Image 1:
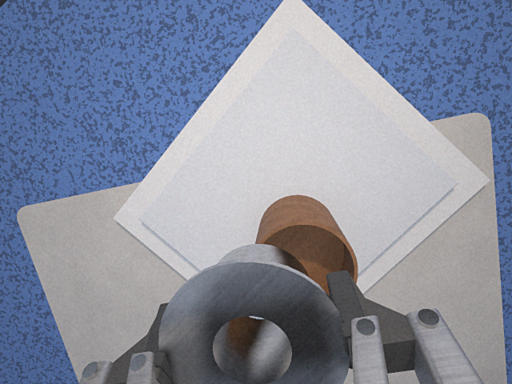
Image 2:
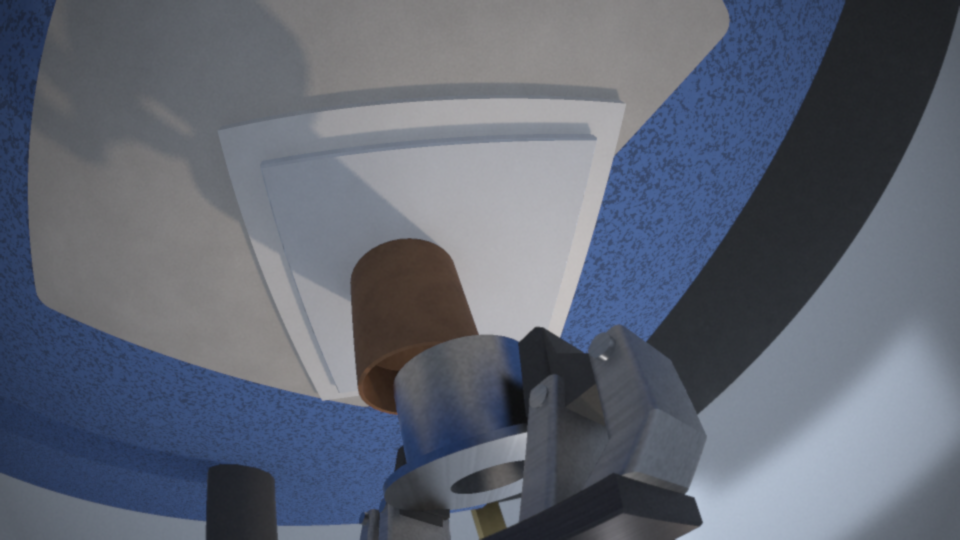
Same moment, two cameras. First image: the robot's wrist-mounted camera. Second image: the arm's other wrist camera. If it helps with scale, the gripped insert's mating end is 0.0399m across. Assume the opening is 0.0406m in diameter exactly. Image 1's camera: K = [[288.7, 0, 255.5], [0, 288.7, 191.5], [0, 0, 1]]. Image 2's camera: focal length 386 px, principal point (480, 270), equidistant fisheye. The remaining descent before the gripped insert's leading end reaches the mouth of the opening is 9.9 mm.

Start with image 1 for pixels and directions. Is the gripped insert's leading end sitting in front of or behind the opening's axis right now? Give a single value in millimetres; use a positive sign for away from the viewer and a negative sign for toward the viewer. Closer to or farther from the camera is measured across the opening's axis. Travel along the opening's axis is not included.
3.9
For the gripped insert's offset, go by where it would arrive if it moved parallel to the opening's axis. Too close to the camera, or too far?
Too far.
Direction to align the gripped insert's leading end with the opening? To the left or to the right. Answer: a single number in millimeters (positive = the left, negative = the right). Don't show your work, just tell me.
-17.1
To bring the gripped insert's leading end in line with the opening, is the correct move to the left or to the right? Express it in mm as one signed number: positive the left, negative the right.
-17.1
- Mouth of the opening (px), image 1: (303, 272)
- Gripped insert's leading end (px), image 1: (259, 293)
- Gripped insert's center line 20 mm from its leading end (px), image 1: (255, 327)
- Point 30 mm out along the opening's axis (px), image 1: (310, 318)
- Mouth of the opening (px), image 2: (425, 383)
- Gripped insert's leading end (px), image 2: (463, 379)
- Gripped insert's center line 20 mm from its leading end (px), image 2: (483, 442)
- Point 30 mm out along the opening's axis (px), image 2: (446, 469)
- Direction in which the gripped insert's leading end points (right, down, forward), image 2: [-0.27, -0.65, 0.71]
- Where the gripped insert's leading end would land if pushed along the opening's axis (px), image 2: (455, 352)
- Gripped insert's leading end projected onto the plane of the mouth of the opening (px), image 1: (261, 280)
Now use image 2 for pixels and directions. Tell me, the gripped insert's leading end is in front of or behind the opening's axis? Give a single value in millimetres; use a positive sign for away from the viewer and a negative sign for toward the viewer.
-13.2
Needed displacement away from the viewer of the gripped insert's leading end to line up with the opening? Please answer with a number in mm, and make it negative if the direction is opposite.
13.2
